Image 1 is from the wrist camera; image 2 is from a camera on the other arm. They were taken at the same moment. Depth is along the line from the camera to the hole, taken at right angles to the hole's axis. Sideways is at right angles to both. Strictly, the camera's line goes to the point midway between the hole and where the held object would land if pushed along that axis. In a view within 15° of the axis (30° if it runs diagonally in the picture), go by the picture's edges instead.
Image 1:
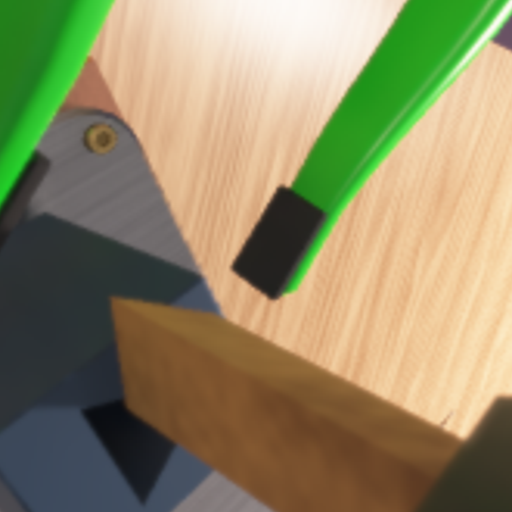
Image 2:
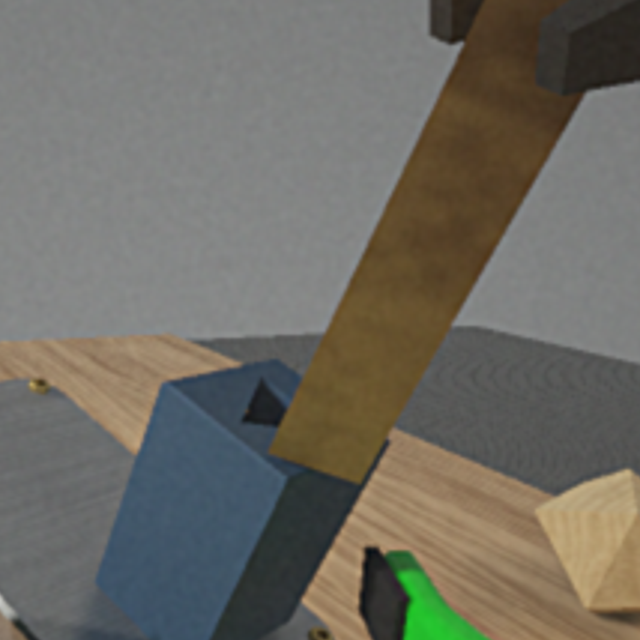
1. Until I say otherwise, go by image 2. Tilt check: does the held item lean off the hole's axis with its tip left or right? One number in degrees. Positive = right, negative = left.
-1

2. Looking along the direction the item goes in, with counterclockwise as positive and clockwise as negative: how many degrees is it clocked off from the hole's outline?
-18°

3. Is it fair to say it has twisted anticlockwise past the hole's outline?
No

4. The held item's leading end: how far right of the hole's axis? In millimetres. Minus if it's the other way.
6.1

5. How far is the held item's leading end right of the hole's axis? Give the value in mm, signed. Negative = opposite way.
6.1

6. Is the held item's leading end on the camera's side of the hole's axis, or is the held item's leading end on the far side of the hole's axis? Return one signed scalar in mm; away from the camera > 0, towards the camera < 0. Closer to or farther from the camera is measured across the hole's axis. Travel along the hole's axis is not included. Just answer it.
-8.2

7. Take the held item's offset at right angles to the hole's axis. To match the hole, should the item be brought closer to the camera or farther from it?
Farther

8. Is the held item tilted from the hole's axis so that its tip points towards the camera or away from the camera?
towards

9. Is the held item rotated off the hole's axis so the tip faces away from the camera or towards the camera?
towards
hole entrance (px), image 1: (149,429)
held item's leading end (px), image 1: (153,339)
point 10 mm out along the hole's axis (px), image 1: (203,463)
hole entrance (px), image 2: (281,410)
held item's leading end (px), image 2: (311,453)
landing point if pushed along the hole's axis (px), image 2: (310,455)
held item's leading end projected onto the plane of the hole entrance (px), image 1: (151,338)

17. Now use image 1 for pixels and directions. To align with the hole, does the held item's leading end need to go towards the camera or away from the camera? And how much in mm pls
away, 6.8 mm

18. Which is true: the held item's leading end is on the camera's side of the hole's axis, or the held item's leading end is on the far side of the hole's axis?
camera's side
